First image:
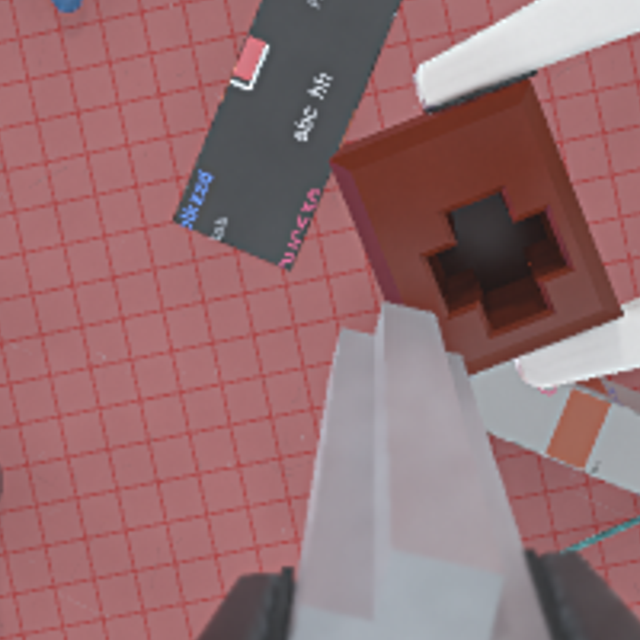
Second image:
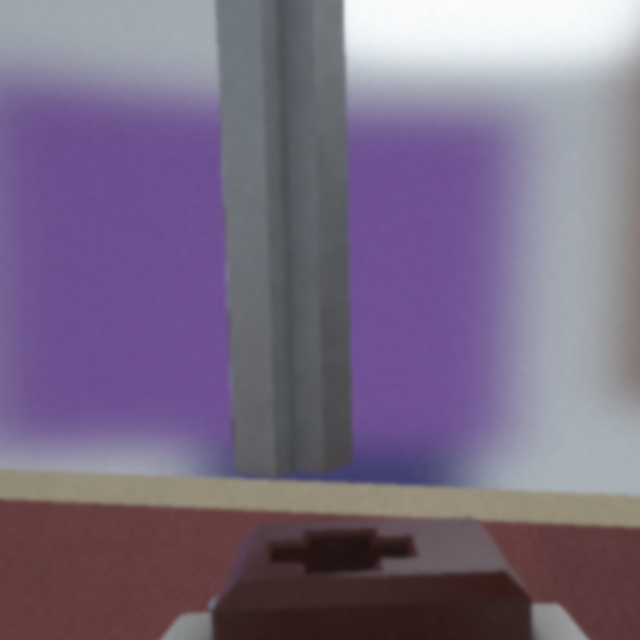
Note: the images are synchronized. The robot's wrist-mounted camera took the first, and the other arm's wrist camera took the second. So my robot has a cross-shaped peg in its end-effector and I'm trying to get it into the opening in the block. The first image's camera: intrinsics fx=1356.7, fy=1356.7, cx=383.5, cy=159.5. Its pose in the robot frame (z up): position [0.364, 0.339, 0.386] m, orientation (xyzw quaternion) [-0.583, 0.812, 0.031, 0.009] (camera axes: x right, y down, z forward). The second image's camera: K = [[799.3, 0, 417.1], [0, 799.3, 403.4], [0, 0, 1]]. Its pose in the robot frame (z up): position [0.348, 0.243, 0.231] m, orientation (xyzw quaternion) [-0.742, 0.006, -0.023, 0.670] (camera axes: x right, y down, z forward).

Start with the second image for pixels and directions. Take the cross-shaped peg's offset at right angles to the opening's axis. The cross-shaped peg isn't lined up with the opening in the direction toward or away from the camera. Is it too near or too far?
Too far
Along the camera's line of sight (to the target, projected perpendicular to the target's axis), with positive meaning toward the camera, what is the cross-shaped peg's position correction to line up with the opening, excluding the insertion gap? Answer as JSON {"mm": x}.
{"mm": 18}
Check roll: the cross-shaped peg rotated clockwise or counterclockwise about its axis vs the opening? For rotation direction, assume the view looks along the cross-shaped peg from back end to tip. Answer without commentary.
Clockwise
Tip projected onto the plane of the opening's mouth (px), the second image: [294, 516]
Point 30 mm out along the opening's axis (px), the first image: [509, 301]
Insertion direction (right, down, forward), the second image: [0.01, 0.99, 0.11]
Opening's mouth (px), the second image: [339, 548]
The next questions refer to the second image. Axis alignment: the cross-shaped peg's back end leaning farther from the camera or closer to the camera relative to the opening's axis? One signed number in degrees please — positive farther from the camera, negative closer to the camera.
-3
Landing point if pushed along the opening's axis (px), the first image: [396, 354]
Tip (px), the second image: [292, 462]
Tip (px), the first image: [394, 367]
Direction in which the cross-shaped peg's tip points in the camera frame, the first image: [-0.01, -0.05, 1.00]
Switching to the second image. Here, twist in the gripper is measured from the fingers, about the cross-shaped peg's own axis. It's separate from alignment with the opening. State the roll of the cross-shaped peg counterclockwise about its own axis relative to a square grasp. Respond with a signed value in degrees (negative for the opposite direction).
-17
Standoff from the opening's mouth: 8 mm
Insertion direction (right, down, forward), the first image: [0.04, -0.07, 1.00]
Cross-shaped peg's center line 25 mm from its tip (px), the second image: [287, 287]
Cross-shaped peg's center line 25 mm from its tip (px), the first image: [398, 413]
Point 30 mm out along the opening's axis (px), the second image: [334, 306]
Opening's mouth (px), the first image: [496, 262]
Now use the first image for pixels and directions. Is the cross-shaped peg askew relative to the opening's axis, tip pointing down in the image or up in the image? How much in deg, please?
1° down
